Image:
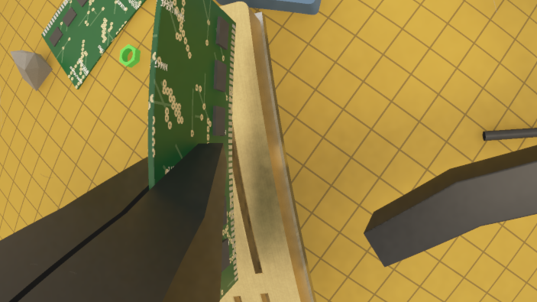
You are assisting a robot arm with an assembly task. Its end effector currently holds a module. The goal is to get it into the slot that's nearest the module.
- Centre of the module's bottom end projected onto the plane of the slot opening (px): (240, 151)

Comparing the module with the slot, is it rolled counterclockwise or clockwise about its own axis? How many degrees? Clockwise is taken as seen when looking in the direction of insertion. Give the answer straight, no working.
Clockwise, 10 degrees

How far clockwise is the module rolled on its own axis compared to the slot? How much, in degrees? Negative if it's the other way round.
10
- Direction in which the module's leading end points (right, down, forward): [0.00, -0.04, 1.00]

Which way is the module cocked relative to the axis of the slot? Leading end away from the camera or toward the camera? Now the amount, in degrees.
0 degrees
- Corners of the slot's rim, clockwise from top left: (213, 41), (220, 39), (261, 270), (254, 271)

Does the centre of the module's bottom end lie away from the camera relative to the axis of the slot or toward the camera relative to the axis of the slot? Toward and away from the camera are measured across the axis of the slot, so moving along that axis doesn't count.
Toward
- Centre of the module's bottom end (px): (230, 152)
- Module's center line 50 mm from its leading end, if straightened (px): (155, 156)
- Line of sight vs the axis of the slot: 19 degrees
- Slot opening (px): (233, 155)
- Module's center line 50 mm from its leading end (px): (155, 156)
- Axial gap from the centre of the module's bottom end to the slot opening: 11.5 mm
